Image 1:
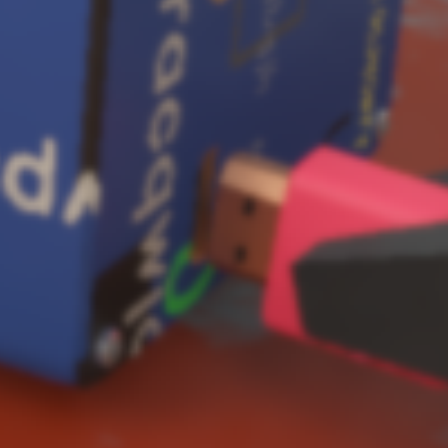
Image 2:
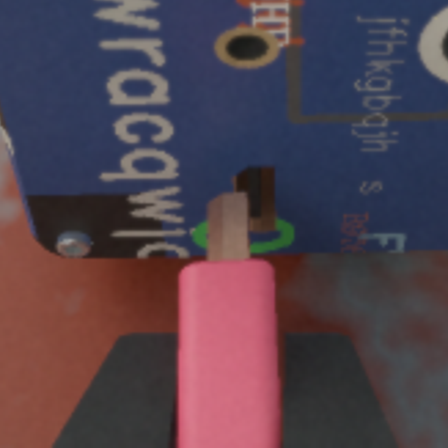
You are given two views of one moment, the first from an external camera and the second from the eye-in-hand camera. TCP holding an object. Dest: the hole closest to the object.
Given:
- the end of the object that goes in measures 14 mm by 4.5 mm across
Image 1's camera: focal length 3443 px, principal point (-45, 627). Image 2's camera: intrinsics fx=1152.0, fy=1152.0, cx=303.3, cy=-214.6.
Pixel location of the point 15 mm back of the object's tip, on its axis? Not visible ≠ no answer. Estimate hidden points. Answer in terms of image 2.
(231, 355)
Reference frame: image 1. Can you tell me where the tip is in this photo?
(219, 211)
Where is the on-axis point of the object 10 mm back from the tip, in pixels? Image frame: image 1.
(298, 239)
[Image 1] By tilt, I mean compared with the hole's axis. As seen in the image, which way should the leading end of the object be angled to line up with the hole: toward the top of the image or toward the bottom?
bottom
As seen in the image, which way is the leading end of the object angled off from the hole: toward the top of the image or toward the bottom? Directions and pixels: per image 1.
top
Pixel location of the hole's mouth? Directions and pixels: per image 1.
(202, 208)
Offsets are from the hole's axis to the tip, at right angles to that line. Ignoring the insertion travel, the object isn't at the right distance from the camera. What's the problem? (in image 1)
It's too close to the camera.
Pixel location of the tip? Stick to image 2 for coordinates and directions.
(228, 220)
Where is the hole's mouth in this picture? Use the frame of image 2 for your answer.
(254, 200)
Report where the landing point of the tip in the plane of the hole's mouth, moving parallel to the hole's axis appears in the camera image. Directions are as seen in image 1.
(191, 203)
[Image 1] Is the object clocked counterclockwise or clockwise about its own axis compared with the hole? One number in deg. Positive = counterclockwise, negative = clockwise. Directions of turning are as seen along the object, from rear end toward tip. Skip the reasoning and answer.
0
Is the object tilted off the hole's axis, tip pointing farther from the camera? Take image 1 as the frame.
No
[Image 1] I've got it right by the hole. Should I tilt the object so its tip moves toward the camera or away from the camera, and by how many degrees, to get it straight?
Tip away from the camera, 4°
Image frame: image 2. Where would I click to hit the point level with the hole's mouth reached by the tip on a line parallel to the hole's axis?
(229, 192)
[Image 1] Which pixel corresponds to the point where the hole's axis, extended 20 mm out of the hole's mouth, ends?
(358, 254)
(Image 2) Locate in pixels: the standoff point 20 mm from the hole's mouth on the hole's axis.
(253, 371)
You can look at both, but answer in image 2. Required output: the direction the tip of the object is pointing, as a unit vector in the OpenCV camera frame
[-0.06, -0.69, 0.72]
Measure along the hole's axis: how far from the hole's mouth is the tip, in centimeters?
0.4 cm
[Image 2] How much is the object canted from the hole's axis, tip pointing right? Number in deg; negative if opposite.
-2
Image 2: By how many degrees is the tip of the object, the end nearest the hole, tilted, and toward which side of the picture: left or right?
2° to the left
